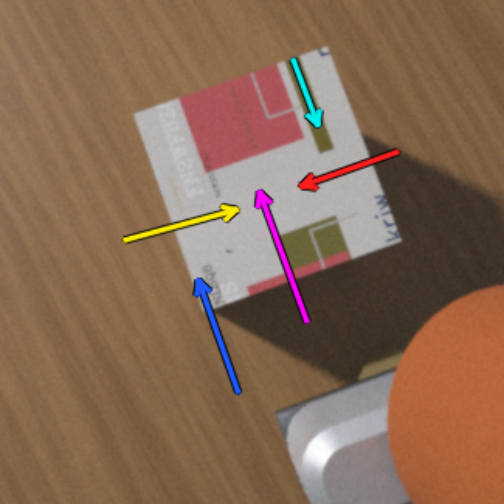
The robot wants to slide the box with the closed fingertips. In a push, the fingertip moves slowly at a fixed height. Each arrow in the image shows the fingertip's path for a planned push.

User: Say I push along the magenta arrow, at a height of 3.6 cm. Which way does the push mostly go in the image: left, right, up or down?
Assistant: up

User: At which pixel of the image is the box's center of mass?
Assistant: (261, 193)

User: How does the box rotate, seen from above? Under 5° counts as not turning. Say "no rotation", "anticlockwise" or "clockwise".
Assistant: no rotation
